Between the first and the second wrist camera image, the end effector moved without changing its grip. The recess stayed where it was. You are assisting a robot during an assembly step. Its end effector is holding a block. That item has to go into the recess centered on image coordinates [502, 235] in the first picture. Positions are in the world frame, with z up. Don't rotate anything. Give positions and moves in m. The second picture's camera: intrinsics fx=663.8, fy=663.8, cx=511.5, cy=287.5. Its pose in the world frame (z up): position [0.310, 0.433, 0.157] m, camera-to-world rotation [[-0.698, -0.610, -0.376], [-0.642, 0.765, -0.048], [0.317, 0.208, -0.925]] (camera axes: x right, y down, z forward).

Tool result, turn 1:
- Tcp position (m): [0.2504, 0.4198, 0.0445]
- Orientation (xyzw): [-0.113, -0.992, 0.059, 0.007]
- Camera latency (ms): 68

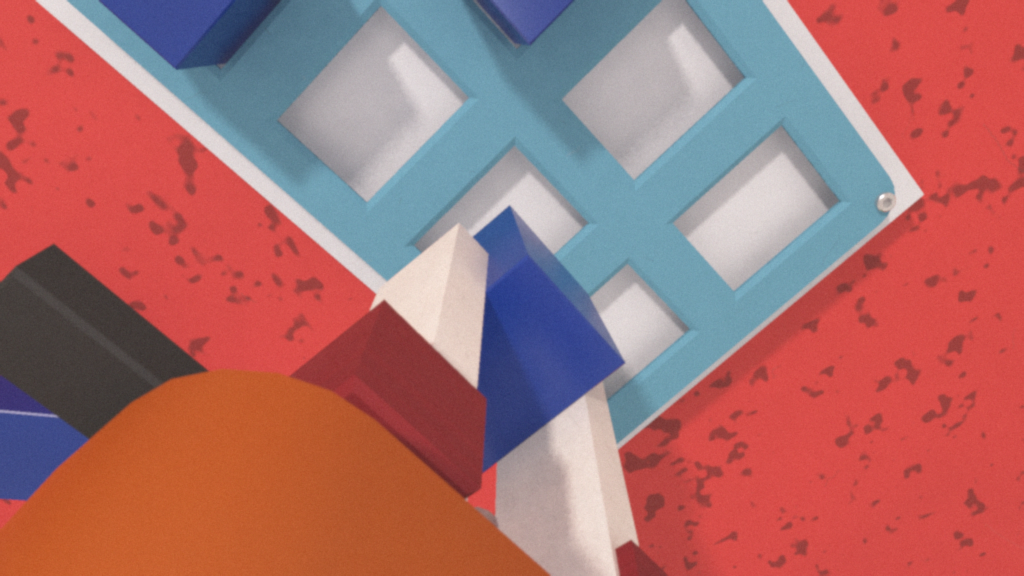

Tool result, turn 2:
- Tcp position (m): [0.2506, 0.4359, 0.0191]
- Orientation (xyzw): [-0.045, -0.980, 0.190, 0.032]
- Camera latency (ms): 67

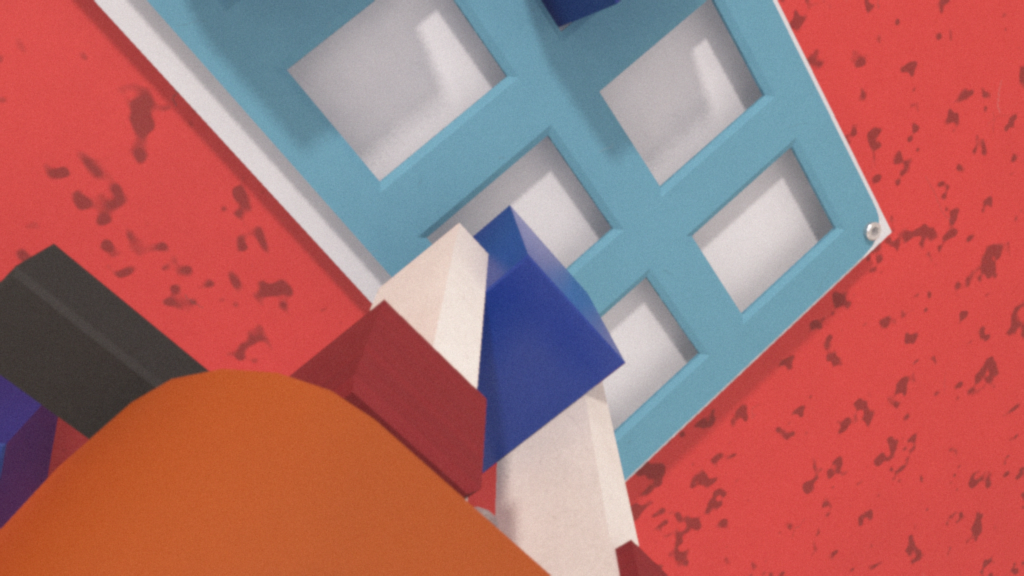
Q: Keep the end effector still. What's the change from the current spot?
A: [0.0000, 0.0000, 0.0000]
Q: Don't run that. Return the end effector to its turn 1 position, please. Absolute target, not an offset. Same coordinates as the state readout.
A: [0.2504, 0.4198, 0.0445]
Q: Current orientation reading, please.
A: [-0.045, -0.980, 0.190, 0.032]
